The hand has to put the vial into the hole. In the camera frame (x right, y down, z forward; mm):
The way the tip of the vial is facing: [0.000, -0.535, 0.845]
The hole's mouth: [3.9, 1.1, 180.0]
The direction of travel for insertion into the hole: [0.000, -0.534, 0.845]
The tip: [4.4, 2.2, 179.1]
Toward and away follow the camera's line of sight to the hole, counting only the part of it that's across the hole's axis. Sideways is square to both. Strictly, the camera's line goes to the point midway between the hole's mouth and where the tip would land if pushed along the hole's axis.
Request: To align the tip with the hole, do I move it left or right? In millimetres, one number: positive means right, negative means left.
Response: -0.5
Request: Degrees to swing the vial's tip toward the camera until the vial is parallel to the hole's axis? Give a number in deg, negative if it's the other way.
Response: 0
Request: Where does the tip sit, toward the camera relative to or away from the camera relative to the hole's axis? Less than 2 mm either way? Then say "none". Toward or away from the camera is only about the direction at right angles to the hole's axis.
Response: none
